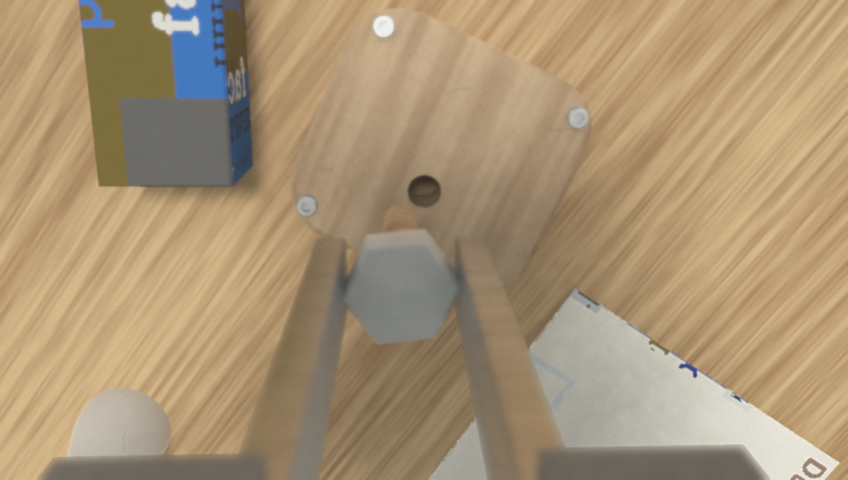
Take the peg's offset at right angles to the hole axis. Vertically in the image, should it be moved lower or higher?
Higher
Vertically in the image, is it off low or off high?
Low
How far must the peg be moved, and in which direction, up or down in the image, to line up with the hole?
5.6 mm up
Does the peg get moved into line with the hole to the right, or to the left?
right
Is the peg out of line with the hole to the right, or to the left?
left
